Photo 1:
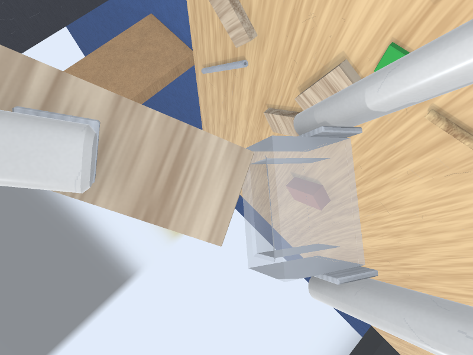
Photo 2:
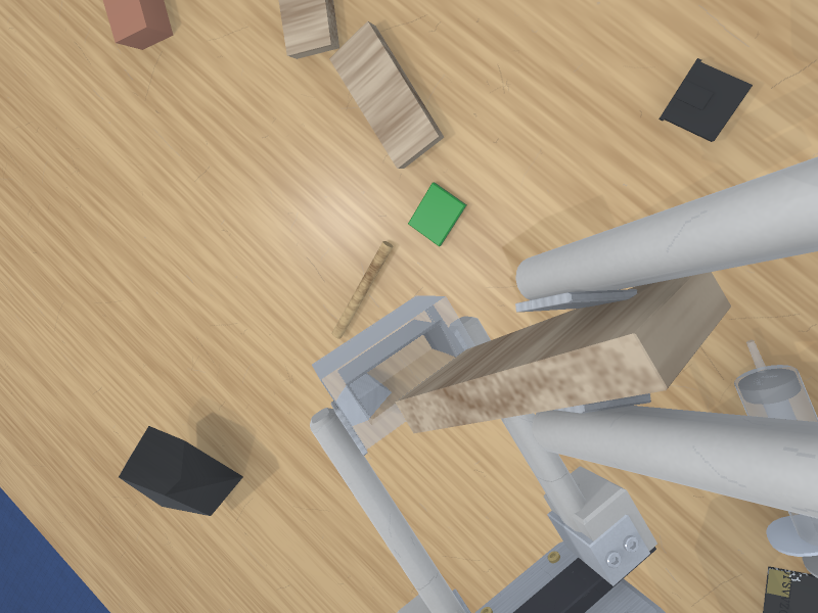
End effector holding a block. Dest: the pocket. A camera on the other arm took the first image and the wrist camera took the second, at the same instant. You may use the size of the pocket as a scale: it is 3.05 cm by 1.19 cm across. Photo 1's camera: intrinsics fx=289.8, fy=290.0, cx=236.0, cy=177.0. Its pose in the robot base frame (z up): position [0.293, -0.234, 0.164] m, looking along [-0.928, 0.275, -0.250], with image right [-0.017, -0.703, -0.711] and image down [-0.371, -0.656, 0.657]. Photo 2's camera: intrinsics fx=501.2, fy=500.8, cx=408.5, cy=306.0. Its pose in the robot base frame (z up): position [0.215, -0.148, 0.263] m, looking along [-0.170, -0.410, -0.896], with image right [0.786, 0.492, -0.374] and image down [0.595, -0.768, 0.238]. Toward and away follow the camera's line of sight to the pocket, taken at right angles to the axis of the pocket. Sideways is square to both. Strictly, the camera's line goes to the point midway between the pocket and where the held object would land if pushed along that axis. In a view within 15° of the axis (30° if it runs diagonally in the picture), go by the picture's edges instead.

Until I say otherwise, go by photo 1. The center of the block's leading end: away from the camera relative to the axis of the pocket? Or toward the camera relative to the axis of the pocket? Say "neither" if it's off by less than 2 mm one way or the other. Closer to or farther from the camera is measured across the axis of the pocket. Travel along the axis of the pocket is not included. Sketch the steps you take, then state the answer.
Photo 1: tip at [234, 198], pocket at [259, 207]
Photo 2: tip at [440, 389], pocket at [406, 371]
Let g be the gap along the axis, d the offset away from photo 1's camera, and s the offset downward in photo 1
s ≈ -3.6 mm
In photo 1 it looks 6.9 mm out along the axis: 0.88 g + 0.47 d + 0.01 s = 6.9
In photo 2 it looks 10.0 mm out along the axis: 0.3 g - 0.85 d - 0.43 s = 10.0
Solving: g = 11.1 mm, d = -6.0 mm
Answer: toward

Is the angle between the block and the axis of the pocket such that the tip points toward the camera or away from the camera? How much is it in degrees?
toward, 7°

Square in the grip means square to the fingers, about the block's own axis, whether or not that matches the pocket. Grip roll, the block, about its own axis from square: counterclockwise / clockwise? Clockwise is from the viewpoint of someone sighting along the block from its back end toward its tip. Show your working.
Across its tip, its midline runs from [218, 244] to [249, 154]
Square in the fingers, that would run from [215, 237] to [254, 155]
So it's rolled about 24° counterclockwise
Answer: counterclockwise

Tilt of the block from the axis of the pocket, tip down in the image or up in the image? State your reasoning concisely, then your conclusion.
Tip at [234, 198]
30 mm back along its center line: [132, 159]
If it were straight, that would be at [123, 205]
The difference has a component of 46.6 px up in the image
At about 3.87 px/mm, that's 46.6 / 3.87 = 12.0 mm
Its back end leans asin(12.0 / 30) = 24° that way, so its tip points down in the image
Answer: down

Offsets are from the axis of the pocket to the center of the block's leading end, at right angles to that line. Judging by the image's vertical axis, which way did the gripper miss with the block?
Up

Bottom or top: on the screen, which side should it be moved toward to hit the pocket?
bottom

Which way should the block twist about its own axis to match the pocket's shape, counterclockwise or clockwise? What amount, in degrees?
counterclockwise, 5°
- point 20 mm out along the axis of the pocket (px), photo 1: [199, 213]
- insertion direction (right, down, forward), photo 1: [0.91, -0.03, 0.41]
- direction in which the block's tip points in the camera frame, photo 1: [0.91, 0.36, 0.23]
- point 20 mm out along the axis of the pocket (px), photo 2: [428, 383]
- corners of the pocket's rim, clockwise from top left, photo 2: [349, 385], [439, 323], [460, 358], [372, 420]
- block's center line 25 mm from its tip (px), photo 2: [503, 371]
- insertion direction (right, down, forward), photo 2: [-0.26, -0.02, 0.96]
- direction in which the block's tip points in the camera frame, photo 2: [-0.51, 0.29, 0.81]
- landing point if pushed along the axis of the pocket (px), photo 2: [428, 382]
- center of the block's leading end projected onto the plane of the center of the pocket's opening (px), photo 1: [267, 195]

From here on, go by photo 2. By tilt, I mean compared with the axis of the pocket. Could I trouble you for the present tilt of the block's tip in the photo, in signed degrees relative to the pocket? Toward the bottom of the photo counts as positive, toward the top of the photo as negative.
+24°

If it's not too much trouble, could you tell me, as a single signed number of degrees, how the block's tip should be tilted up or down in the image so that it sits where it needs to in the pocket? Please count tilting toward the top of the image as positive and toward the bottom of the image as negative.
+24°

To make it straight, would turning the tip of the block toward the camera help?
No

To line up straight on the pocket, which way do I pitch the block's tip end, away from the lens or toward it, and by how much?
Away from the lens, 5°
